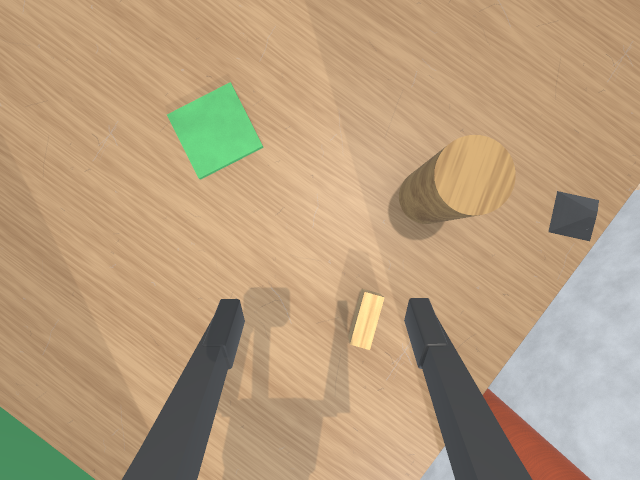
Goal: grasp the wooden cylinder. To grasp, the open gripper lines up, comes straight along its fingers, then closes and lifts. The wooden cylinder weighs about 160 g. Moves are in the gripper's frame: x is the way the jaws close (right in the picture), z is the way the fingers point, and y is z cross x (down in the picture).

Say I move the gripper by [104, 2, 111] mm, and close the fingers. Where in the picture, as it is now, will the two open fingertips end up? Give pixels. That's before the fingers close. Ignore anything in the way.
[404, 204] and [503, 203]

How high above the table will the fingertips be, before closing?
74 mm

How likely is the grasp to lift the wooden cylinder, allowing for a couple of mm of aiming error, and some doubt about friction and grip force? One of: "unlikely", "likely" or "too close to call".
too close to call
